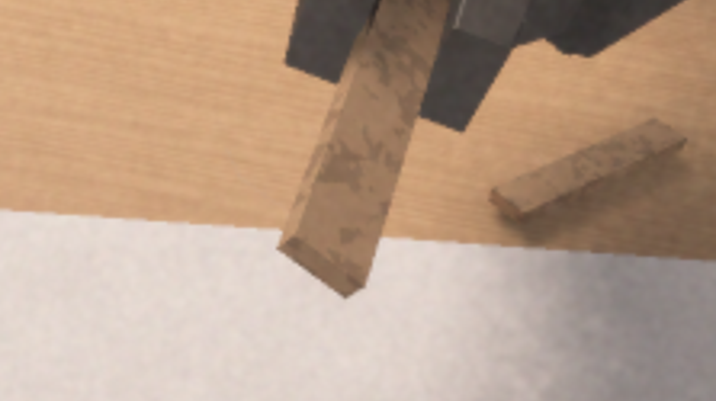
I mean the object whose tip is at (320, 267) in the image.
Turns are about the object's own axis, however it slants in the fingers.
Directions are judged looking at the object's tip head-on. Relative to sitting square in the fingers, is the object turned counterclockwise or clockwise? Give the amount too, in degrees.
clockwise, 21°
